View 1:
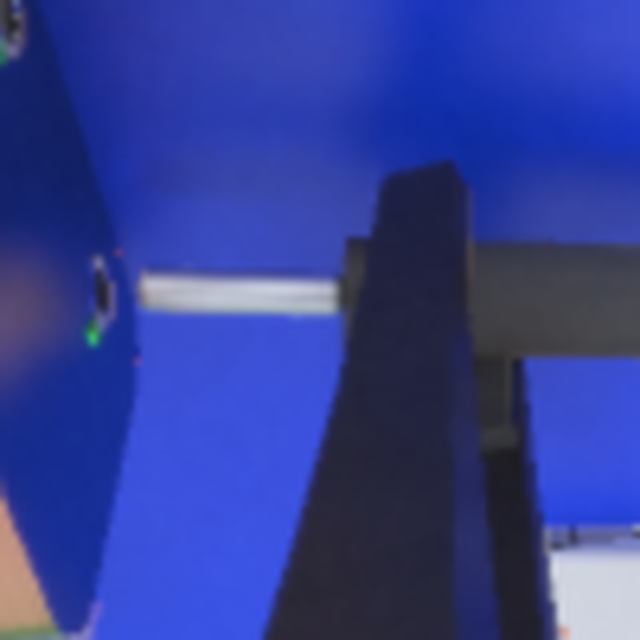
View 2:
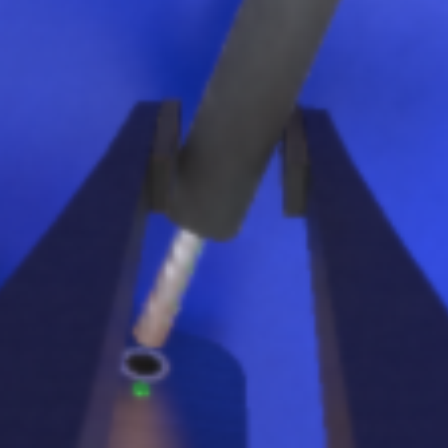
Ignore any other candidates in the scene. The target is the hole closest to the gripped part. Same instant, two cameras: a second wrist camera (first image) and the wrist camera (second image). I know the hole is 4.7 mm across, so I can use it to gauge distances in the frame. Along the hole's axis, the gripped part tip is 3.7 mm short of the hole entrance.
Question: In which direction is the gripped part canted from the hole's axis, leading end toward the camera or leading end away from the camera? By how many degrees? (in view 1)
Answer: toward, 7°

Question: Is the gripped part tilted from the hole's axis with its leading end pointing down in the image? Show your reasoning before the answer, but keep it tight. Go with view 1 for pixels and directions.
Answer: Leading end at (140, 288)
30 mm back along its center line: (477, 297)
If it were straight, that would be at (475, 249)
The difference has a component of 48.0 px down in the image
At about 11.37 px/mm, that's 48.0 / 11.37 = 4.2 mm
Its rear end leans asin(4.2 / 30) = 8° that way, so its leading end points up in the image
=> no
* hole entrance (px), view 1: (100, 292)
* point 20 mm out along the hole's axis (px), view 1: (321, 266)
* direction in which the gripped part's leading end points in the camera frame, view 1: [-1.00, -0.03, -0.04]
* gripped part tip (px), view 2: (147, 339)
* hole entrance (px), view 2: (143, 364)
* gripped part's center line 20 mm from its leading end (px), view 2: (205, 202)
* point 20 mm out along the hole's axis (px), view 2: (170, 222)
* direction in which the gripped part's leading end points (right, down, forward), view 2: [-0.37, 0.90, 0.23]
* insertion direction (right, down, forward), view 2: [-0.19, 0.95, 0.26]
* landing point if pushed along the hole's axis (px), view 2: (142, 365)
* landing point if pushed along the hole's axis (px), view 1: (99, 293)

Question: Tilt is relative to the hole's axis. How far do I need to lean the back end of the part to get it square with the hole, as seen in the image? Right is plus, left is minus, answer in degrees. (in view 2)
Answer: -11°

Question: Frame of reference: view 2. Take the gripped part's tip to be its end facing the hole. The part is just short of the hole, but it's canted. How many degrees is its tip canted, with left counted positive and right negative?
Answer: +11°
